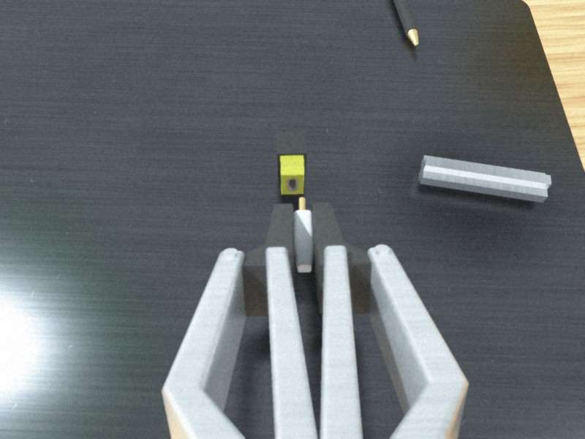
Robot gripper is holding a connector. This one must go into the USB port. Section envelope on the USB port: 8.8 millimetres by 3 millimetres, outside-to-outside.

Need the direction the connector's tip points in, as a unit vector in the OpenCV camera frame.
[-0.02, -0.86, 0.51]

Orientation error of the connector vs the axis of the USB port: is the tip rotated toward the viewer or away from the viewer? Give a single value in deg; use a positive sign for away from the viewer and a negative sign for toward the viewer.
2

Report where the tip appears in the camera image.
(302, 202)

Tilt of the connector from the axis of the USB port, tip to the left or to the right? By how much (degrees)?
0°

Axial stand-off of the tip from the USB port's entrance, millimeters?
8.6 mm

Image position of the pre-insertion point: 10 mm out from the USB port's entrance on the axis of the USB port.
(293, 205)

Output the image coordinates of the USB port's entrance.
(292, 184)

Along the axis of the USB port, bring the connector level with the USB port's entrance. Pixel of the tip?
(301, 185)

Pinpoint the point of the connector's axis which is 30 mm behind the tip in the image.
(304, 268)

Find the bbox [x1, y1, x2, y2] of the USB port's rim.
[288, 179, 296, 190]

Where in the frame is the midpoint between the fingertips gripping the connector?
(302, 225)

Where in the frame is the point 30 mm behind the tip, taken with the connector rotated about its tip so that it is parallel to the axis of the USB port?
(305, 269)
